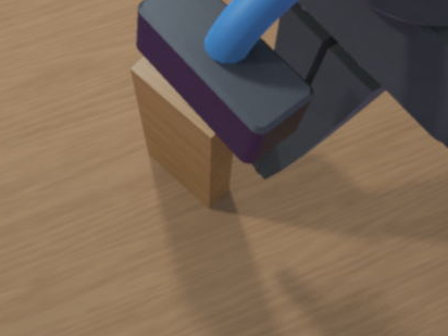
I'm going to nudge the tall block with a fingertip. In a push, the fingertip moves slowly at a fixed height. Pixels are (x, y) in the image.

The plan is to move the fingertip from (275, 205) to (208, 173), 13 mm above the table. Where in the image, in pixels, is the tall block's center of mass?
(186, 135)

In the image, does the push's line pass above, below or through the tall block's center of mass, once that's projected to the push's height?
Through it

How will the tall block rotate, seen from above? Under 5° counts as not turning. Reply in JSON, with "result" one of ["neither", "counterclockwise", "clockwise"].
{"result": "neither"}
